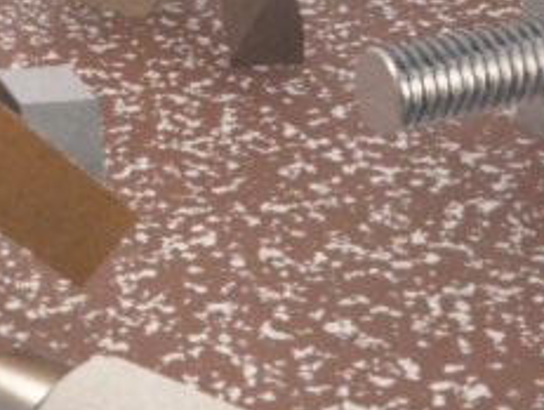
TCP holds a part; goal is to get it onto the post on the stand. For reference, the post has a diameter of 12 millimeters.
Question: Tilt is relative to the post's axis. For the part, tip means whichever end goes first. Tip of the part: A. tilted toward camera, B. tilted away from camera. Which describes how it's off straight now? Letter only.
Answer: A
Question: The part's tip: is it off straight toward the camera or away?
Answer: Toward, by 1.8°.
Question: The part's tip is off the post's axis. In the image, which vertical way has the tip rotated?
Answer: Down
